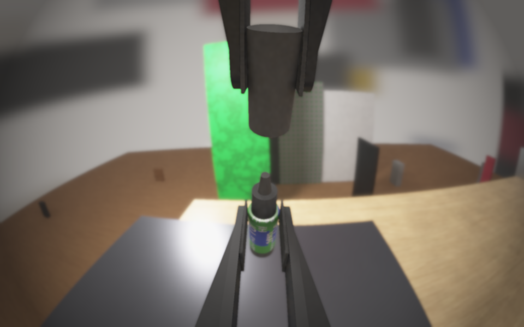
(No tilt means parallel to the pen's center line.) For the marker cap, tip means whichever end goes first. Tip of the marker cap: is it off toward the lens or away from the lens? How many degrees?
Away from the lens, 8°
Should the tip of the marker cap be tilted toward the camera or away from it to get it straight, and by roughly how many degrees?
Toward the camera, 8°
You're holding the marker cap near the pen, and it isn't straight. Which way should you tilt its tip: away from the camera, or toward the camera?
toward
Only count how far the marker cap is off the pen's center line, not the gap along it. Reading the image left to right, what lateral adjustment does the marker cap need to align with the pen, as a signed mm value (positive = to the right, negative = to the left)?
-0.7 mm
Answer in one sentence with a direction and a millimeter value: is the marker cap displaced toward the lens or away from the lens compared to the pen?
It is displaced 4.2 mm away from the lens.
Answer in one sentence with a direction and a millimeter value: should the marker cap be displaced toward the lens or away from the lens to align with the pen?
It should be displaced 4.2 mm toward the lens.
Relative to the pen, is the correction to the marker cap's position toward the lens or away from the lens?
Toward the lens
